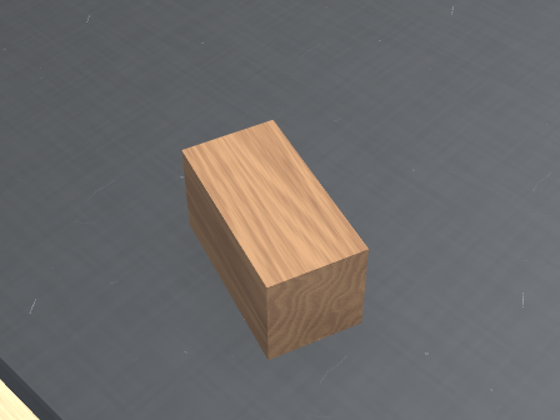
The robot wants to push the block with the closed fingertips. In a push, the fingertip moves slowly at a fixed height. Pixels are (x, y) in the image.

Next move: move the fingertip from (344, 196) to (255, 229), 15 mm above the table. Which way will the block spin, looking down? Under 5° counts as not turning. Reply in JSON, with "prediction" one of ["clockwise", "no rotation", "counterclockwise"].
{"prediction": "counterclockwise"}
